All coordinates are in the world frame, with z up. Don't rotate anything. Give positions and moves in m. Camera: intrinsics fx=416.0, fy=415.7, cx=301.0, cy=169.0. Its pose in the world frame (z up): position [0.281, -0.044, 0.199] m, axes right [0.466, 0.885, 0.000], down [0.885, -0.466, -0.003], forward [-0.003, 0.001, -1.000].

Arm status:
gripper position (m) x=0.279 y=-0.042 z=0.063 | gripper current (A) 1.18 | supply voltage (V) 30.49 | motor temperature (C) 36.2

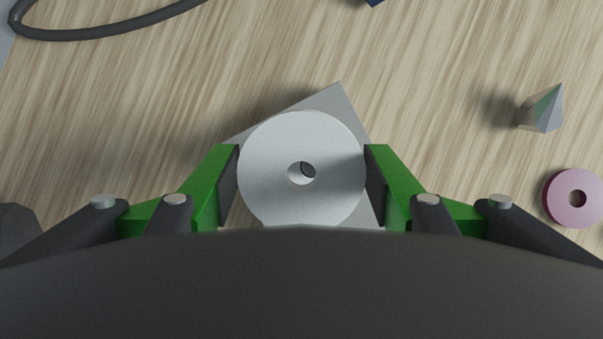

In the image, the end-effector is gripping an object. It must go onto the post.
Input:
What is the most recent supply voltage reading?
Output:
30.49 V
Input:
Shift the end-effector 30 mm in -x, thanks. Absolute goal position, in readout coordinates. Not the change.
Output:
x=0.249 y=-0.042 z=0.063
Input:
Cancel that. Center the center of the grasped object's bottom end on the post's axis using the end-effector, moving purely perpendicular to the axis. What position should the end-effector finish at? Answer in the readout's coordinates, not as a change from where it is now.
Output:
x=0.279 y=-0.038 z=0.063
